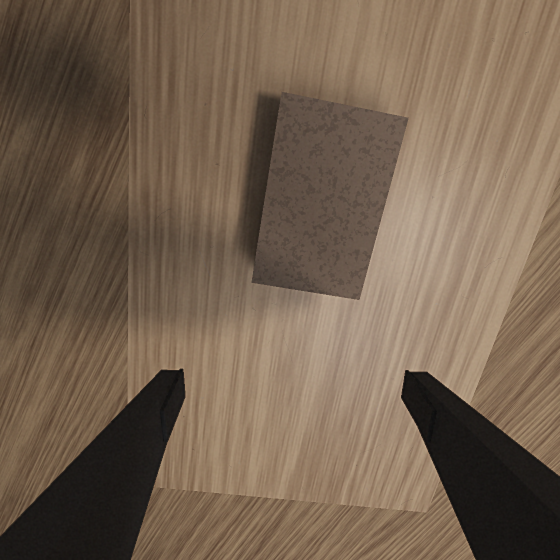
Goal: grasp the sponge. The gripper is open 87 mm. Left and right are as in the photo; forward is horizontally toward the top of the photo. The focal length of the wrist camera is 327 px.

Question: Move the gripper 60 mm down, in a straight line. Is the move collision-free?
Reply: Yes.

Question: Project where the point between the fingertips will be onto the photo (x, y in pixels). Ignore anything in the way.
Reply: [288, 319]

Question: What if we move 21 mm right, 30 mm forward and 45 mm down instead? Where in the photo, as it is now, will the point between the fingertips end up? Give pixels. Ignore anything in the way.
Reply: [330, 276]

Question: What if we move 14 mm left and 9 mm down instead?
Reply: [259, 370]

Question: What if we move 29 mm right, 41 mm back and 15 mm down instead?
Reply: [351, 434]

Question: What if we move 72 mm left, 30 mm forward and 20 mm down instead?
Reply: [122, 295]
